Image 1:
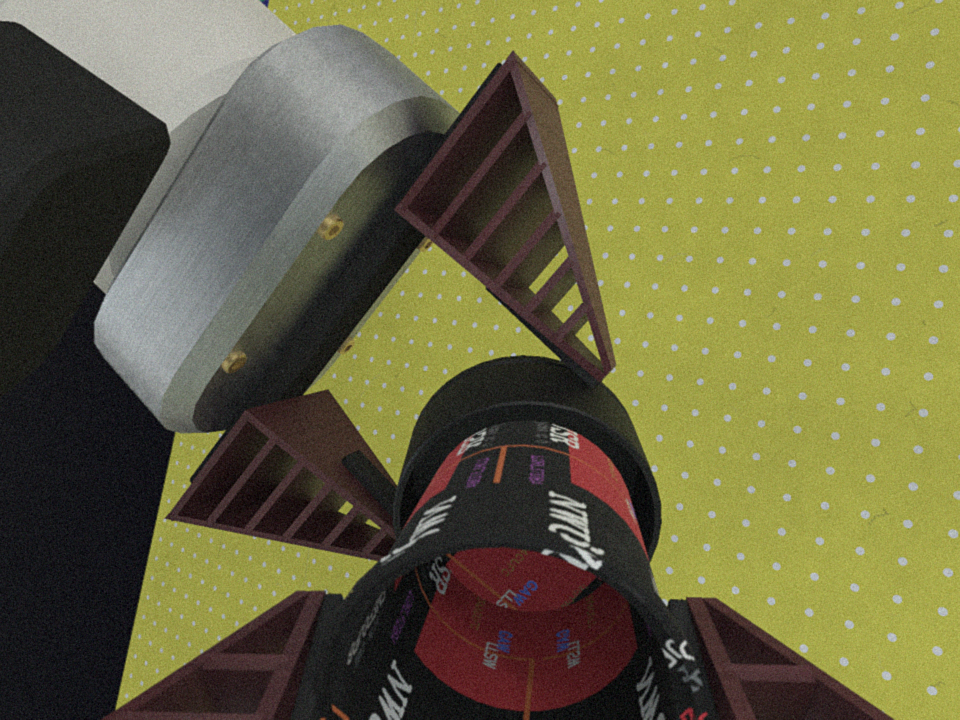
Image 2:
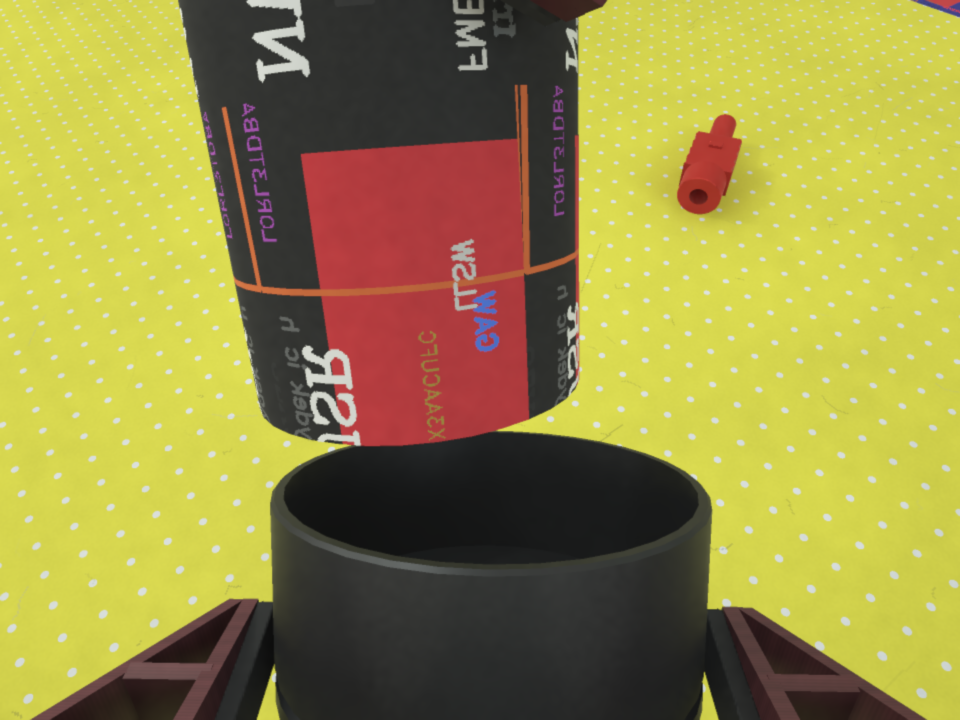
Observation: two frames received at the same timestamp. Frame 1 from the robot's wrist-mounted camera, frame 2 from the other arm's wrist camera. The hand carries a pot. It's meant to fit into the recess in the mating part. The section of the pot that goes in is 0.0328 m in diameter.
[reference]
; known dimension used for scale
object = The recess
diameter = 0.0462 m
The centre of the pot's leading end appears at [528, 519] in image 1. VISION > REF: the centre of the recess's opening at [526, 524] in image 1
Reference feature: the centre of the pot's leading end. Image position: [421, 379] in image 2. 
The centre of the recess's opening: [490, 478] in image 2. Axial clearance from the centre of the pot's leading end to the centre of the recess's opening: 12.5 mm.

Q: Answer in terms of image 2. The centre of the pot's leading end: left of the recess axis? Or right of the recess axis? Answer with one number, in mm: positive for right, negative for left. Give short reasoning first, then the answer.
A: Leading end at [421, 379], recess at [490, 478]
Gap along the axis ≈ 12.5 mm
Pushed straight in, it lands at [422, 495]
Its miss has a component of 68.0 px left
Scale that way ≈ 8.97 px/mm
Offset = 68.0 / 8.97 = 7.6 mm
Final answer: -7.6
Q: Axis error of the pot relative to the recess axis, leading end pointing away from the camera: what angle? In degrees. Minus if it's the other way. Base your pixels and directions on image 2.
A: 10
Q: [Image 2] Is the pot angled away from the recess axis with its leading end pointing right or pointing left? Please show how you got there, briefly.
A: Leading end at [421, 379]
30 mm back along its center line: [391, 73]
If it were straight, that would be at [421, 82]
The difference has a component of 25.9 px left
At about 10.44 px/mm, that's 25.9 / 10.44 = 2.5 mm
Its rear end leans asin(2.5 / 30) = 5° that way, so its leading end points right
Final answer: right
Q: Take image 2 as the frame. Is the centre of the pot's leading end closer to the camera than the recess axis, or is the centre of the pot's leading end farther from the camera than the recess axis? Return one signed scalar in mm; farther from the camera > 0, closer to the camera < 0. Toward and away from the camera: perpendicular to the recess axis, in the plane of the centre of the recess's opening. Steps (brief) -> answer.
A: Image 2: leading end at [421, 379], recess at [490, 478]
Image 1: leading end at [528, 519], recess at [526, 524]
Let g be the gap along the axis, d the offset away from image 2's camera, and s the offset to the right in image 2
s ≈ -7.6 mm
In image 2 it looks 10.1 mm out along the axis: 0.95 g + 0.3 d + 0.01 s = 10.1
In image 1 it looks 0.3 mm across the axis (right is positive): 0.77 d - 0.63 s = 0.3
Solving: g = 12.6 mm, d = -5.8 mm
Final answer: -5.8
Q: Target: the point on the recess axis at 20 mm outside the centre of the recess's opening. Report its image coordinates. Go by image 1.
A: [529, 600]
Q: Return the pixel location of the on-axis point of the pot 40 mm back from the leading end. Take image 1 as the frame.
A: [507, 687]
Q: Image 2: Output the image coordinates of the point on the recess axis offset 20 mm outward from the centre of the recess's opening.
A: [492, 306]
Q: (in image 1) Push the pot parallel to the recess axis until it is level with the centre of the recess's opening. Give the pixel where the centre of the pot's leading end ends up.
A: [526, 478]
